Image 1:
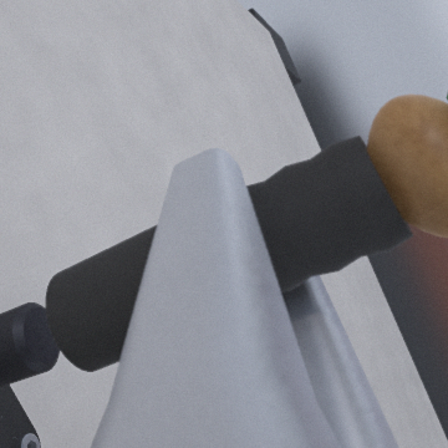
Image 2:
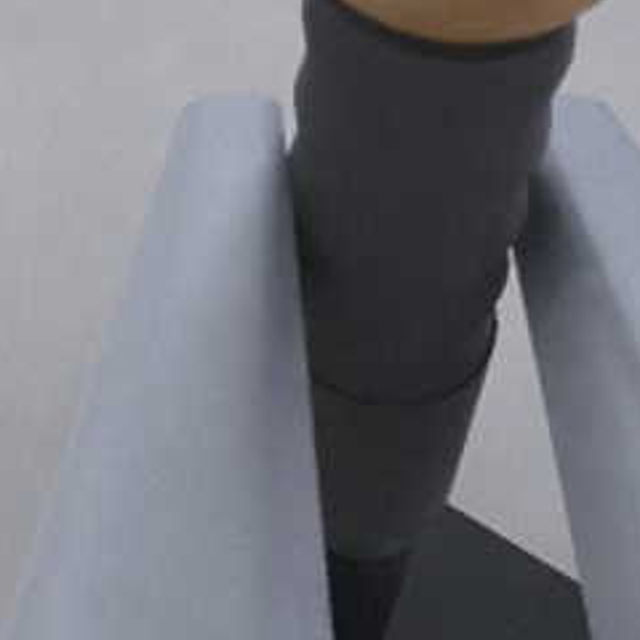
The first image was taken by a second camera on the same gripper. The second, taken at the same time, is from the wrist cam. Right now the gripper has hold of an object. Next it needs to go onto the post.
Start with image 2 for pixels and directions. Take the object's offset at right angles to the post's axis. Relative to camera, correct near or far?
Far

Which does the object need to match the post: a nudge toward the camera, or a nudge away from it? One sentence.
It needs a nudge away from the camera.

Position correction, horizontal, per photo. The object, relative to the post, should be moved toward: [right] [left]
Right

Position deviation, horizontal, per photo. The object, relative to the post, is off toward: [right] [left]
Left

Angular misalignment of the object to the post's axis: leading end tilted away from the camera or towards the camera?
towards

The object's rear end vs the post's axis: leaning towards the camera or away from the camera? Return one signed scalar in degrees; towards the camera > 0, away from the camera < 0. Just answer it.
-4
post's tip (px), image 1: (42, 334)
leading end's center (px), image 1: (78, 320)
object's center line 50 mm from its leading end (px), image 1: (376, 188)
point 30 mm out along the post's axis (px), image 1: (194, 278)
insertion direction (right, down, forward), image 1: [-0.82, 0.41, 0.40]
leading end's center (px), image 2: (354, 447)
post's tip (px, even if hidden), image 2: (361, 485)
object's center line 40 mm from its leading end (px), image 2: (418, 112)
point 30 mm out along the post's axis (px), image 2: (406, 301)
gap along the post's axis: 9 mm
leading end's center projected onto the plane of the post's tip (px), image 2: (343, 495)
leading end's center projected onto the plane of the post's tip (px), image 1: (35, 335)
